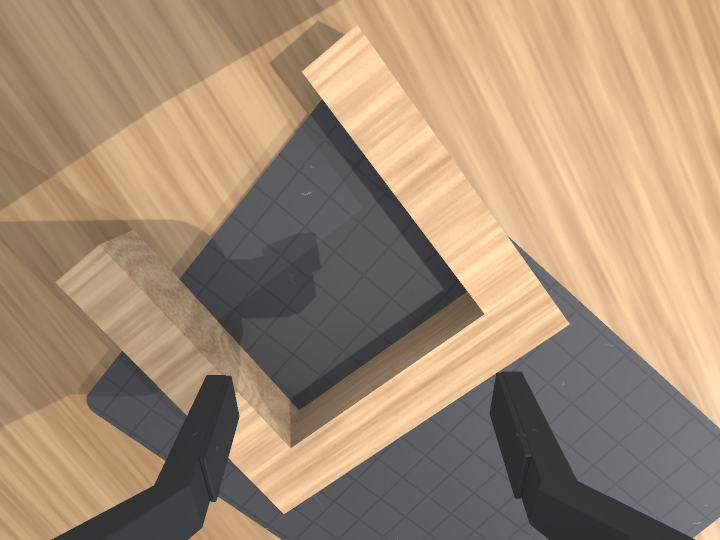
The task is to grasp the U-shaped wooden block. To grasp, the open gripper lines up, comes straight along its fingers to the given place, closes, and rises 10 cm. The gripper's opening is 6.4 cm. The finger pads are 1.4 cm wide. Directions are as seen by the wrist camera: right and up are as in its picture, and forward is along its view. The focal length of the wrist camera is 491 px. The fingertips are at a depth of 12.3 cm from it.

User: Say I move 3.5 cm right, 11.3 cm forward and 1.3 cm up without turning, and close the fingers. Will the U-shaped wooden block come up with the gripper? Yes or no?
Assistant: No

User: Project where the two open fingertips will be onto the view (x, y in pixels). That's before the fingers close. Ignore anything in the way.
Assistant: (368, 308) and (502, 306)

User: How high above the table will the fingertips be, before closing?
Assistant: 1.0 cm
